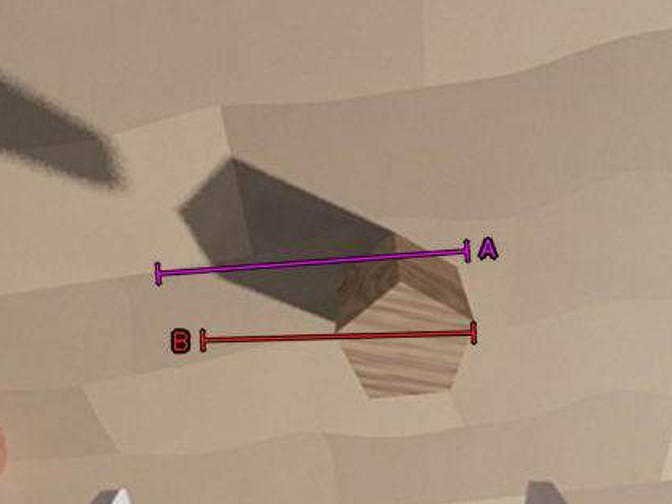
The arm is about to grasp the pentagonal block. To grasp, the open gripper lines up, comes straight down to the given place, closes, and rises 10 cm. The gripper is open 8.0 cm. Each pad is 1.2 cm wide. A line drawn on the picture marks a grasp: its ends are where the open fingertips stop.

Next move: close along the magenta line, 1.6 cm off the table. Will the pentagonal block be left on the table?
Yes
